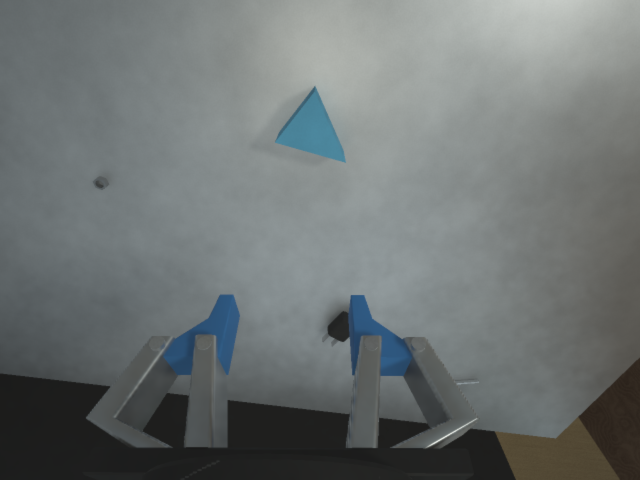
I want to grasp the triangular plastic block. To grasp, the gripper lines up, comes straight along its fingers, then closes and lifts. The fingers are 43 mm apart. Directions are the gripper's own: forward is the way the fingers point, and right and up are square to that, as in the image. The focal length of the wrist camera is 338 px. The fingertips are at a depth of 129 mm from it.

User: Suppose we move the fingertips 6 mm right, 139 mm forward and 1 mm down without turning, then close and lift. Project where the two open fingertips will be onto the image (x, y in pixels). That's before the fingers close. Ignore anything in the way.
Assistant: (281, 127) and (346, 127)

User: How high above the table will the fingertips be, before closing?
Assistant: 42 mm

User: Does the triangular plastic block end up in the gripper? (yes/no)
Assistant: no

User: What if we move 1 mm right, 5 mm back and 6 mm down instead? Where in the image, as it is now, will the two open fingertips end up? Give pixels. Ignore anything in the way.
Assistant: (238, 326) and (350, 326)

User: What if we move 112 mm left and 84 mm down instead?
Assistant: (64, 386) and (141, 386)

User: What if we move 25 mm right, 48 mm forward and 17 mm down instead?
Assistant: (307, 244) and (390, 245)

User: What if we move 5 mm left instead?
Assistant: (223, 305) and (335, 305)

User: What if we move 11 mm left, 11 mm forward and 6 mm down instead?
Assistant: (217, 292) and (320, 292)

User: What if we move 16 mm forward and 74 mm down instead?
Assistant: (264, 352) and (339, 353)

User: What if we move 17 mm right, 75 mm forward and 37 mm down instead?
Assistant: (296, 234) and (366, 234)

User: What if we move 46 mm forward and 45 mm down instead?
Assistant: (264, 279) and (339, 279)
